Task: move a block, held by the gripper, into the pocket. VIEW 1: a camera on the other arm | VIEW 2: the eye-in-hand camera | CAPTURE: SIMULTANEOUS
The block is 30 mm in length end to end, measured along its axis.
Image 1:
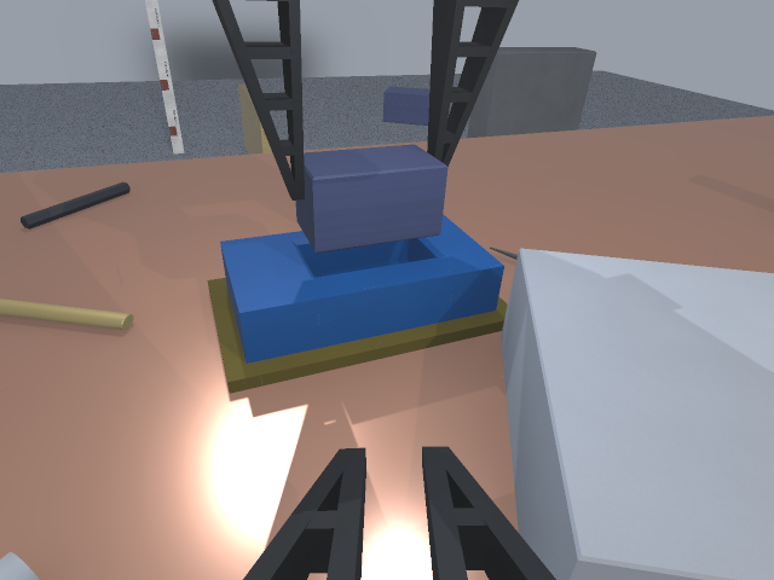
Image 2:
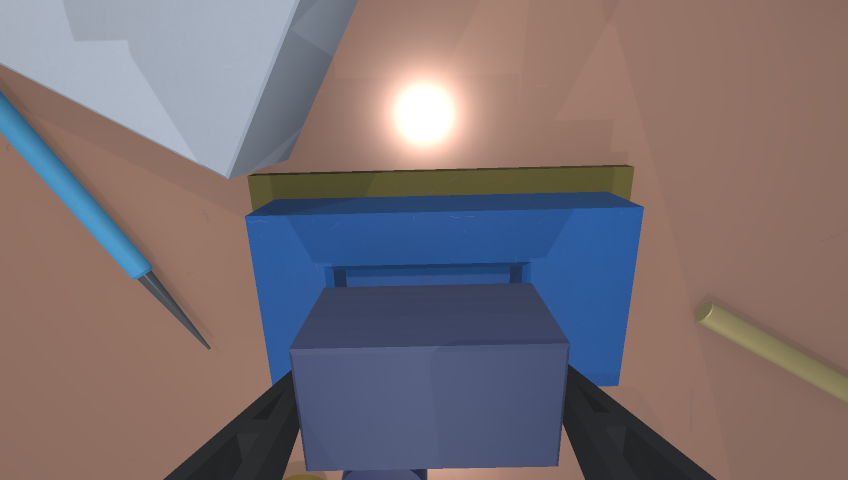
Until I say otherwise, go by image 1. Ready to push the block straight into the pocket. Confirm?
Yes. It's lined up and straight, so guide it straight in.
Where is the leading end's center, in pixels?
x=367, y=229
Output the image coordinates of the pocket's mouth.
x=366, y=247
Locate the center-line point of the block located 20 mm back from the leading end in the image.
x=368, y=184
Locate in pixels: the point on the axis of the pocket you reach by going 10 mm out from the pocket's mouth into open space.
x=367, y=226
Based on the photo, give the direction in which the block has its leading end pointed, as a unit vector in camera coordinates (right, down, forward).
[-0.04, 0.85, 0.53]
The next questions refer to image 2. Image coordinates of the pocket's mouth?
x=428, y=319
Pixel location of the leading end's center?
x=428, y=334
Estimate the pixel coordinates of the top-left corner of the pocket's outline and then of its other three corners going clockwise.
x=331, y=272, x=524, y=268, x=519, y=362, x=341, y=365
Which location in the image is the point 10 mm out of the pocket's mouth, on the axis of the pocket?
x=429, y=337
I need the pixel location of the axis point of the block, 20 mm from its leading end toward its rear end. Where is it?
x=429, y=381
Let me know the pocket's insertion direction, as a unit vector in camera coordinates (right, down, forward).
[0.00, -0.30, 0.95]
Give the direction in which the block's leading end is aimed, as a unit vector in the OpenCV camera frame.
[0.00, -0.30, 0.95]
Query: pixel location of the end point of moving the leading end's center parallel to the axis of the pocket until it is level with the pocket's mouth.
x=428, y=318
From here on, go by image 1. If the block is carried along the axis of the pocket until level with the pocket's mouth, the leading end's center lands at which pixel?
x=367, y=248
